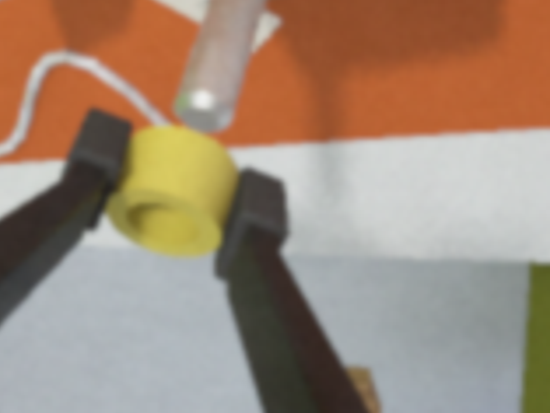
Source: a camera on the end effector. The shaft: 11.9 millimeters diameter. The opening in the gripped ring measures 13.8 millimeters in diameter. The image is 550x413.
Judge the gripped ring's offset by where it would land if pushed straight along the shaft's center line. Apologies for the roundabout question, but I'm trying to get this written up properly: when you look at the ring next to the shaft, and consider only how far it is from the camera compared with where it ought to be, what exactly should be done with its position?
Move it farther from the camera

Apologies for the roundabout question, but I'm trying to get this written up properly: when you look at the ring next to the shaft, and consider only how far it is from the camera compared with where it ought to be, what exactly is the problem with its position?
It's too close to the camera

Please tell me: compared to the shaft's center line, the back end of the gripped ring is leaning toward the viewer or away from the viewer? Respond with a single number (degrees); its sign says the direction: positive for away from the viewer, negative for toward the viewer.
+2.0

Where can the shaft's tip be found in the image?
(200, 120)

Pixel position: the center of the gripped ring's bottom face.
(183, 162)

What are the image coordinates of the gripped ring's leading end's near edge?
(193, 129)

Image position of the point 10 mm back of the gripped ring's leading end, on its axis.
(168, 205)

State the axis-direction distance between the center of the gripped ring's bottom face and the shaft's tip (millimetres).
12

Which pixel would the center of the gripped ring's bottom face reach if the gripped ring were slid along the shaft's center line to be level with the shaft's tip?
(198, 113)
